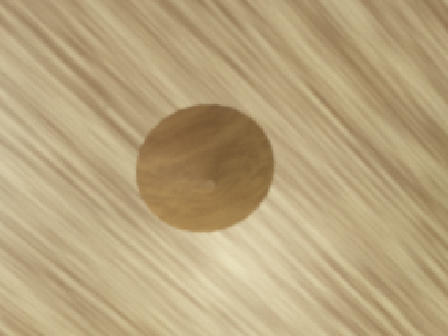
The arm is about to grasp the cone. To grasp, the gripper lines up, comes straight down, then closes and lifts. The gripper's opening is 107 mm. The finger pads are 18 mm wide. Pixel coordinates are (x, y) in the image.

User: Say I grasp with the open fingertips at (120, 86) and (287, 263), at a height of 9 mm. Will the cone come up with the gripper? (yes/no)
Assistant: no
